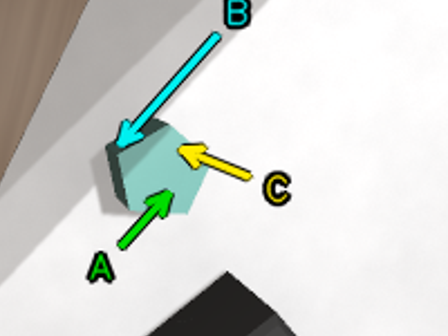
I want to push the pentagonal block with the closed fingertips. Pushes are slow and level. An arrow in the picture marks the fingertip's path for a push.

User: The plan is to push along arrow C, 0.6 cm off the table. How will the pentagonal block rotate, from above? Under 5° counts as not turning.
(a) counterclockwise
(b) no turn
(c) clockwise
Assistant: a
